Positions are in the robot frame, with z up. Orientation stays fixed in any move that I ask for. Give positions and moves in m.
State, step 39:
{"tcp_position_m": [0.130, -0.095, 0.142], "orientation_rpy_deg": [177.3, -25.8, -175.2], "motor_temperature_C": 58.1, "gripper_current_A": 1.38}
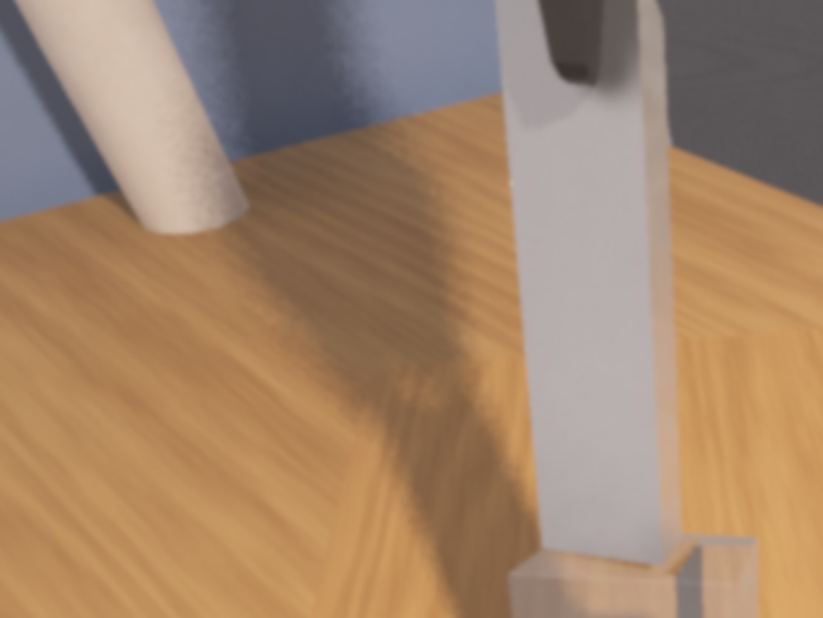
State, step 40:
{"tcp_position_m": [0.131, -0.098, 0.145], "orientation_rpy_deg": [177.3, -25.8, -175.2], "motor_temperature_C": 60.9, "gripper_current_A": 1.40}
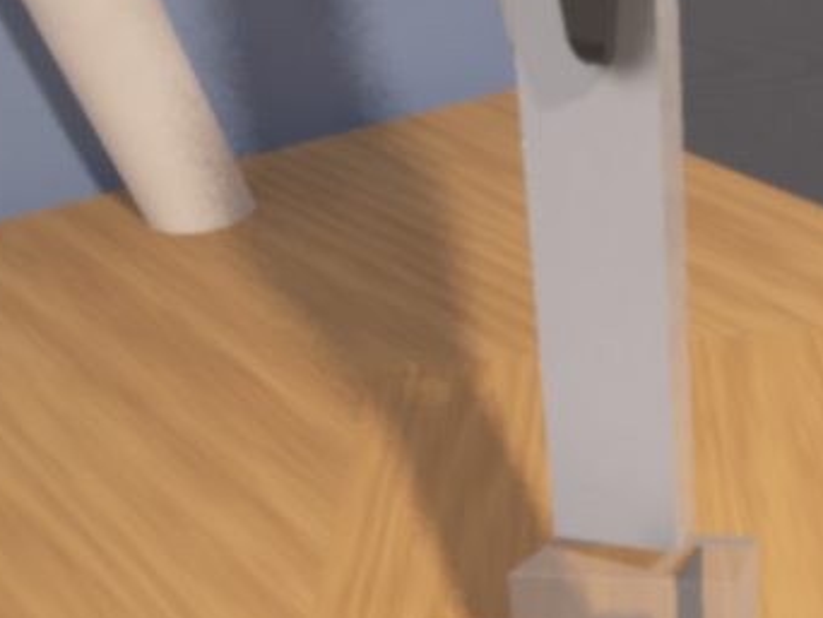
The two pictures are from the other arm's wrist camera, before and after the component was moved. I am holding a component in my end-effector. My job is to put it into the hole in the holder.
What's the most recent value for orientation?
[177.3, -25.8, -175.2]

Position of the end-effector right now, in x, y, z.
[0.131, -0.098, 0.145]

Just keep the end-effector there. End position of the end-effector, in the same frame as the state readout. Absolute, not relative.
[0.131, -0.098, 0.145]

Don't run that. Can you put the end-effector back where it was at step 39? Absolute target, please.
[0.130, -0.095, 0.142]
